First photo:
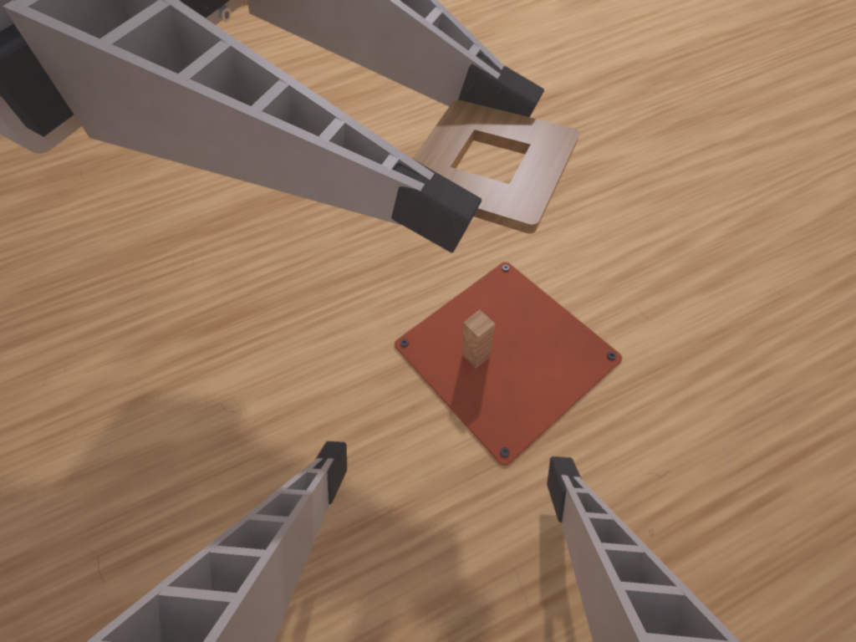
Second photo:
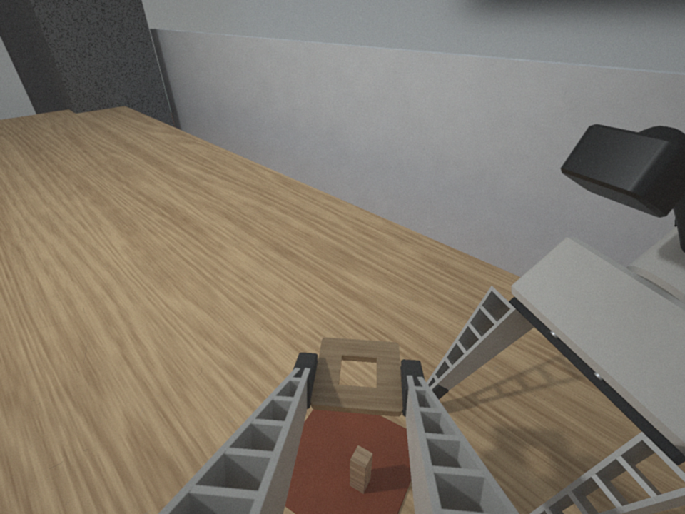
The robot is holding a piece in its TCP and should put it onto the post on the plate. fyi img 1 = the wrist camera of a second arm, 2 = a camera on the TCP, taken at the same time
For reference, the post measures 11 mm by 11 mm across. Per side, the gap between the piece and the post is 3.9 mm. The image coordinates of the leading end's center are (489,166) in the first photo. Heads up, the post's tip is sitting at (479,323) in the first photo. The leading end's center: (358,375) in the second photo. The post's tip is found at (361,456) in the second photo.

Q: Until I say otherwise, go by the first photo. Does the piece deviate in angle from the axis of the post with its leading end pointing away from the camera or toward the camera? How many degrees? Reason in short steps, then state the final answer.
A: If it were straight, the piece would be seen about 51° from end-on
It's seen about 50° from end-on
Its top leans 51 - 50 = 1° toward the camera, so its leading end points away from the camera
Final answer: Away, 1°
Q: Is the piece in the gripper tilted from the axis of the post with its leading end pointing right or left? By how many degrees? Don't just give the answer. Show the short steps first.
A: Leading end at (489,166)
10 mm back along its center line: (492,138)
If it were straight, that would be at (492,137)
The difference has a component of 0.7 px right
At about 3.46 px/mm, that's 0.7 / 3.46 = 0.2 mm
Its top leans asin(0.2 / 10) = 1° that way, so its leading end points left
Final answer: Left, 1°
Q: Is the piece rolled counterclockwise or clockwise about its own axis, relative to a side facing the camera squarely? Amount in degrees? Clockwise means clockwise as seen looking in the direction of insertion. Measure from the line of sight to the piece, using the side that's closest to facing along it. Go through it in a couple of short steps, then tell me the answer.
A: Across its leading end, its midline runs from (427,149) to (557,185)
Square to the camera, that would run from (421,162) to (560,170)
So it's rolled about 17° clockwise
Final answer: Clockwise, 17°
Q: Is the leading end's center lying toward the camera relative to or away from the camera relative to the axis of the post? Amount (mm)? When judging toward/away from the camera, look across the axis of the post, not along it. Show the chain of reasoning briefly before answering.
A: The first photo: leading end at (489,166), post at (479,323)
The second photo: leading end at (358,375), post at (361,456)
Let g be the gap along the axis, d the offset away from the first photo's camera, and s the offset to the right in the first photo
s ≈ -1.1 mm
In the first photo it looks 48.9 mm out along the axis: 0.52 g + 0.86 d = 48.9
In the second photo it looks 36.6 mm out along the axis: 0.45 g - 0.29 d + 0.85 s = 36.6
Solving: g = 86.4 mm, d = 4.6 mm
Final answer: Away, 4.6 mm
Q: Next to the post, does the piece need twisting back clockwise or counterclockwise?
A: clockwise
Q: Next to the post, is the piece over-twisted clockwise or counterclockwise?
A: counterclockwise
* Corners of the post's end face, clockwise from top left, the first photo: (463,322), (479,309), (495,323), (478,336)
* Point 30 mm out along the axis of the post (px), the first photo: (482,286)
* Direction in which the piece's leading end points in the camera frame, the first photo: [0.05, 0.47, 0.88]
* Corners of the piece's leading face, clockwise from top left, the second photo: (322,341), (398,347), (402,417), (310,409)
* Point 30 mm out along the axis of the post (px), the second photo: (362,431)
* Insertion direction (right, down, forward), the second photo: [0.00, 0.82, 0.57]
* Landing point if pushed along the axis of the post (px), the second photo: (355,459)
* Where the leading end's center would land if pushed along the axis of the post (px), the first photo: (477,314)
